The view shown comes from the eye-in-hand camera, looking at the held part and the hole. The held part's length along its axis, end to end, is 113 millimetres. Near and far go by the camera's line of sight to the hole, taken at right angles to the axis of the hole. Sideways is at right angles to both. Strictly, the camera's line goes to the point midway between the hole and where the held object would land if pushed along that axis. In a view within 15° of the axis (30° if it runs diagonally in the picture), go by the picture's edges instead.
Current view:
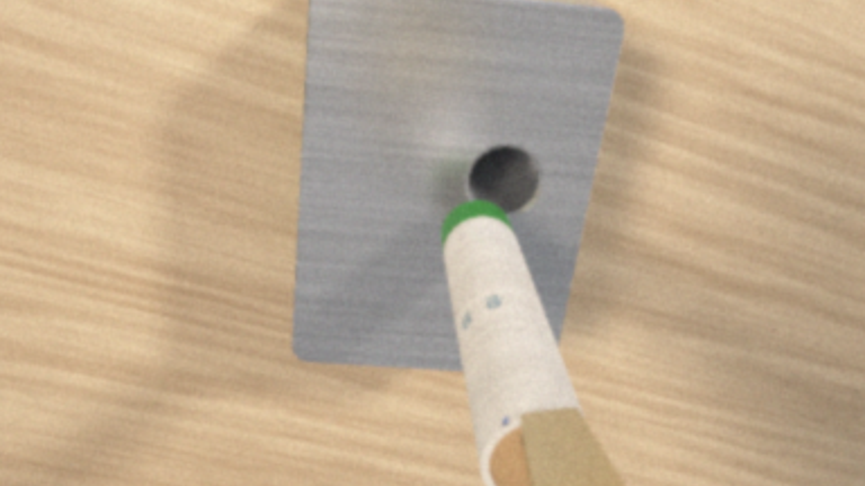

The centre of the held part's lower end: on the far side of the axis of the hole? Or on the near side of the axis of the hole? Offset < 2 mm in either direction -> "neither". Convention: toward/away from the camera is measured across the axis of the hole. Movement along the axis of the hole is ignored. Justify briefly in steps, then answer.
Leading end at (475, 231), hole at (504, 182)
Gap along the axis ≈ 11.0 mm
Pushed straight in, it lands at (470, 214)
Its miss has a component of 18.5 px to the far side
Scale that way ≈ 3.81 px/mm
Offset = 18.5 / 3.81 = 4.9 mm
Final answer: Far side
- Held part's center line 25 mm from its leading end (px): (488, 279)
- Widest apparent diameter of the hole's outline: 72 px
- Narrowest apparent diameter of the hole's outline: 66 px
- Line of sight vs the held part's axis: 24°
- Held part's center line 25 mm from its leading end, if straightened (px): (489, 279)
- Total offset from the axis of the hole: 11.5 mm
